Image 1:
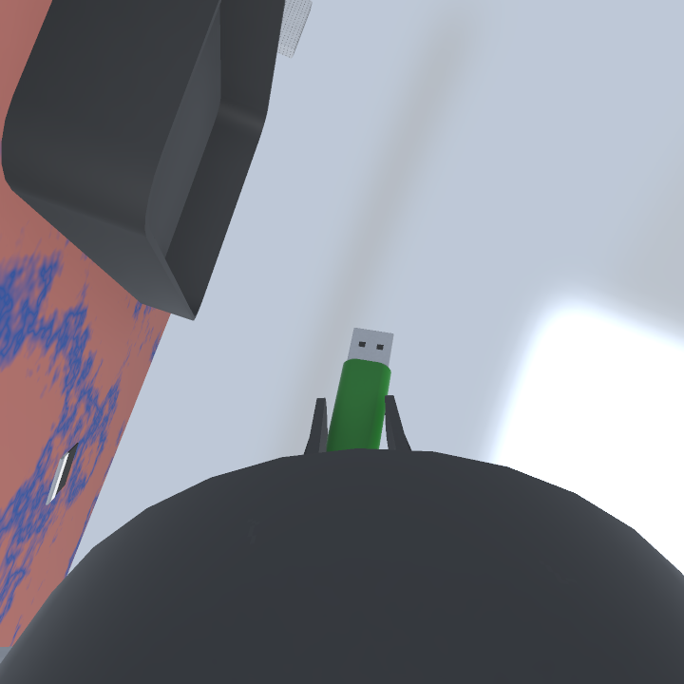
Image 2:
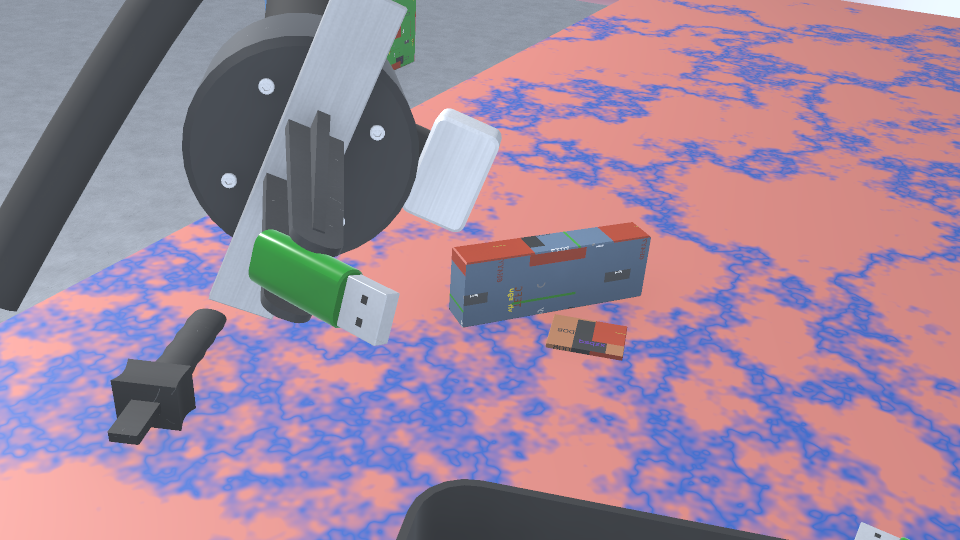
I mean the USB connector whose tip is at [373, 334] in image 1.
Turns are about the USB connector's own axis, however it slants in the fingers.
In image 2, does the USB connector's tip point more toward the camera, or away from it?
Toward

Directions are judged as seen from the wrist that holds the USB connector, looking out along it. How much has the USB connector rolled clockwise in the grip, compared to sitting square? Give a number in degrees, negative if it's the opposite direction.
3
